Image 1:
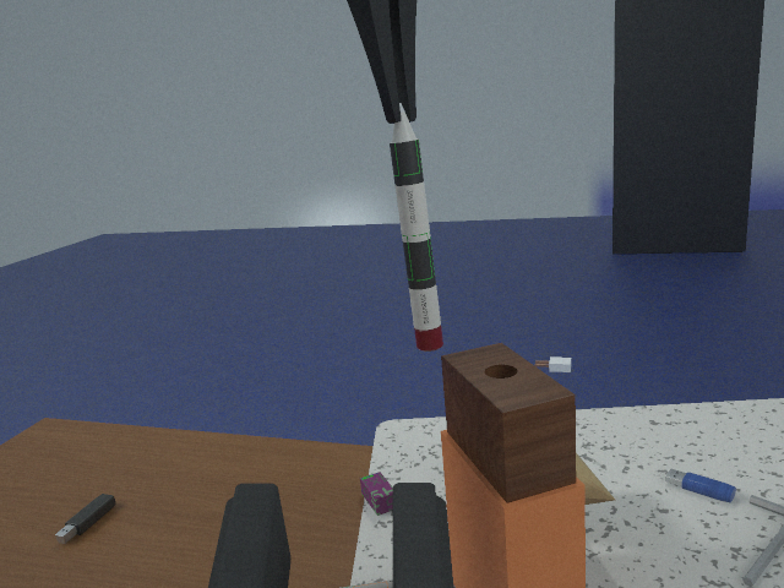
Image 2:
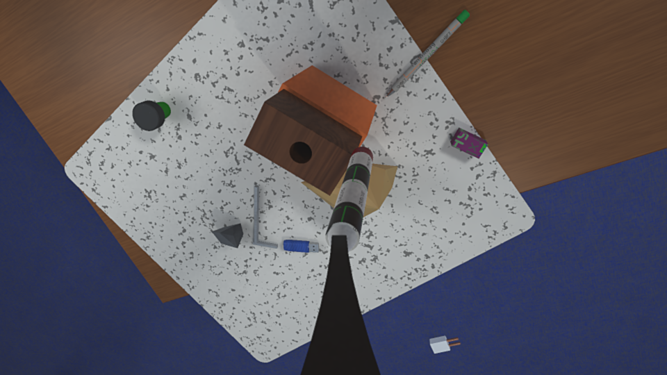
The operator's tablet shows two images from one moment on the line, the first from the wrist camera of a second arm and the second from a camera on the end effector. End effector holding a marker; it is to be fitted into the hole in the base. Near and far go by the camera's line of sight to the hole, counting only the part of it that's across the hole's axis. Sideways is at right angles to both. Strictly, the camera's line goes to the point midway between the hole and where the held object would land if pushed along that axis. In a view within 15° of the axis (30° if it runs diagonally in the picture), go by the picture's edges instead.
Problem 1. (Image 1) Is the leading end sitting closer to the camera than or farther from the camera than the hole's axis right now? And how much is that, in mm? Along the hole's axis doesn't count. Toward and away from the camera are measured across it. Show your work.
Image 1: leading end at (430, 346), hole at (500, 371)
Image 2: leading end at (362, 156), hole at (300, 152)
Let g be the gap along the axis, d the offset away from image 1's camera, and s the offset to the right in image 1
s ≈ -35.6 mm
In image 1 it looks 14.3 mm out along the axis: 0.91 g + 0.42 d + 0.03 s = 14.3
In image 2 it looks 34.7 mm across the axis (right is positive): 0.96 d - 0.28 s = 34.7
Solving: g = 5.0 mm, d = 25.8 mm
Answer: 25.8 mm farther
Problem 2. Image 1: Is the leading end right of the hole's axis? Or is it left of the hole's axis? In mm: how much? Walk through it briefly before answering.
Leading end at (430, 346), hole at (500, 371)
Gap along the axis ≈ 4.8 mm
Pushed straight in, it lands at (430, 354)
Its miss has a component of 68.6 px left
Scale that way ≈ 1.93 px/mm
Offset = 68.6 / 1.93 = 35.5 mm
Answer: 35.5 mm left
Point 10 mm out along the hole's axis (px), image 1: (500, 352)
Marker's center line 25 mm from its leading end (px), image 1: (424, 303)
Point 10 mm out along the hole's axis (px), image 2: (297, 157)
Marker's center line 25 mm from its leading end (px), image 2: (359, 169)
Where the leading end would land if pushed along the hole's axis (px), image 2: (363, 154)
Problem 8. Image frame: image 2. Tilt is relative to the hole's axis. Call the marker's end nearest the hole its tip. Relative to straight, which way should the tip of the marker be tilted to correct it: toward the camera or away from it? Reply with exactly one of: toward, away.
toward
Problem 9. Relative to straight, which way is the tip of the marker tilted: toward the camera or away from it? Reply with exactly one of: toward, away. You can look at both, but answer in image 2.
away
